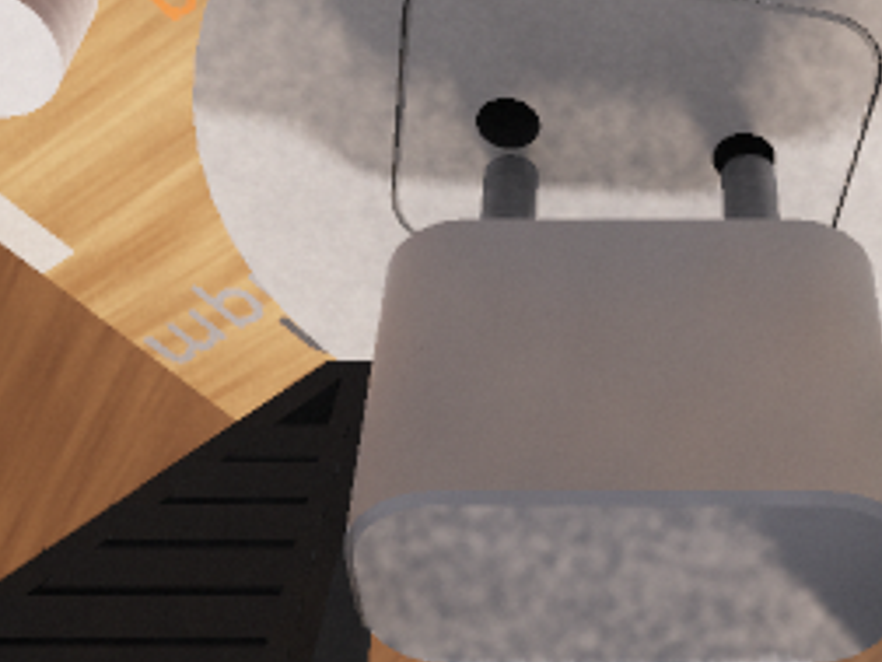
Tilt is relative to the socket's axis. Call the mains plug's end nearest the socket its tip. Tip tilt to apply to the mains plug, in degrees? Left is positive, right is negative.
-3°

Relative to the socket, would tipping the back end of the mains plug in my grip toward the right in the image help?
No

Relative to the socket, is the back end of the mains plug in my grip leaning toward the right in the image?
Yes

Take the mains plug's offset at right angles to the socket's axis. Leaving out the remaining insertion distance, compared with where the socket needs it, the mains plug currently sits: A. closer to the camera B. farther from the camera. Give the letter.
B

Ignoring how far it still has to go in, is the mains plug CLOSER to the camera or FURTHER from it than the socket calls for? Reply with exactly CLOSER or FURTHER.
FURTHER

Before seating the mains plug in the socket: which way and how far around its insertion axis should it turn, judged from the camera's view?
clockwise 8°

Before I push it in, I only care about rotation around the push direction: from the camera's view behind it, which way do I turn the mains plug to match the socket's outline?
Clockwise

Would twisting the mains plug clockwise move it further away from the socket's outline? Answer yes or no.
No
